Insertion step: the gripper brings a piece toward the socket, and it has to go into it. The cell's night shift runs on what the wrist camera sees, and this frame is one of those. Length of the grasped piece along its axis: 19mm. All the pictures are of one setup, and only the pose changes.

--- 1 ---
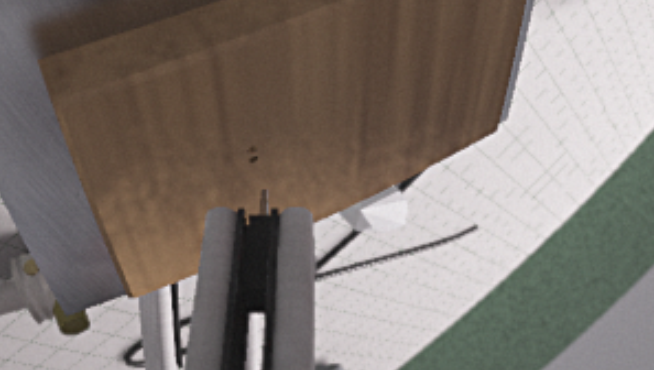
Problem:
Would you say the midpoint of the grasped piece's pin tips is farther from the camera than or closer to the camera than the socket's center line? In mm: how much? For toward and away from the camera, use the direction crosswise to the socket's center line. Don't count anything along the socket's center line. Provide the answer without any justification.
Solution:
Closer, 0.8 mm

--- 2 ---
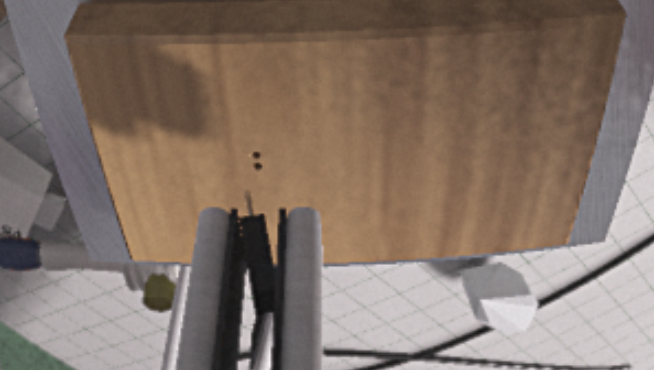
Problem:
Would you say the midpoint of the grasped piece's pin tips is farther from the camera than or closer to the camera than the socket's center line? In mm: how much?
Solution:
Closer, 0.8 mm

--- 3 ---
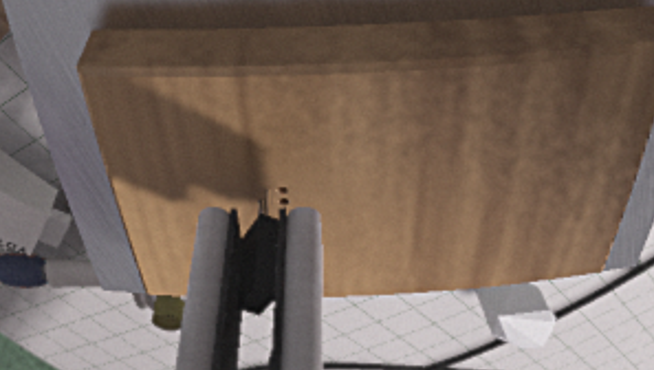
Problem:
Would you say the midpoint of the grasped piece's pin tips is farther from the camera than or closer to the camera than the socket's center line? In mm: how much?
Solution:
Farther, 0.2 mm

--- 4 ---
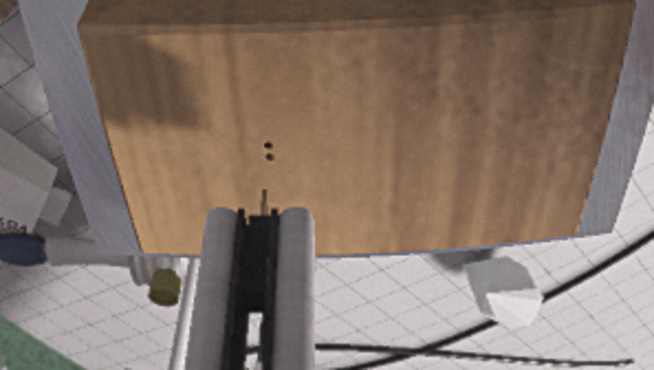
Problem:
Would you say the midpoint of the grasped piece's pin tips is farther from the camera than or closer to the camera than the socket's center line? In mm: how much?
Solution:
0.0 mm

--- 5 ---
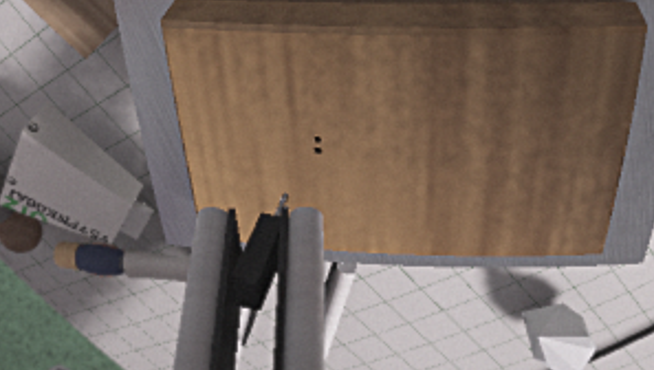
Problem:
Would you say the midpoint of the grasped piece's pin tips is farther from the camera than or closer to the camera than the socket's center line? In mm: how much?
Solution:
Closer, 7.1 mm

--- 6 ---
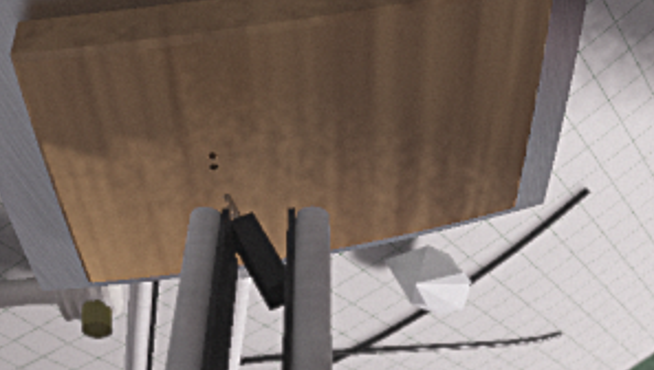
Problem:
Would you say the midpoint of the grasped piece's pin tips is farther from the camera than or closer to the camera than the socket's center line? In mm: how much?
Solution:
Farther, 0.2 mm

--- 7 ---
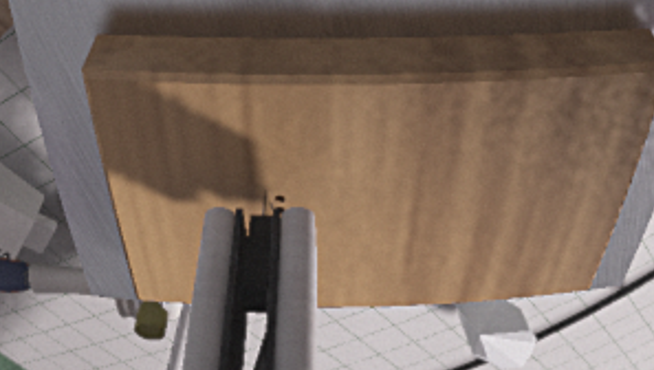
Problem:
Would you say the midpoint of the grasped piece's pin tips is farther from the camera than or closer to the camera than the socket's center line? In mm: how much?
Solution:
Closer, 1.6 mm

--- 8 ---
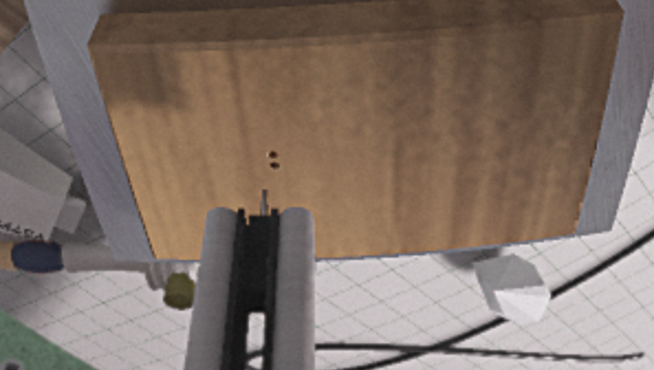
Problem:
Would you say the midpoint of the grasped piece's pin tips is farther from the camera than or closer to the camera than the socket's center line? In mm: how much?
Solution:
Closer, 4.7 mm
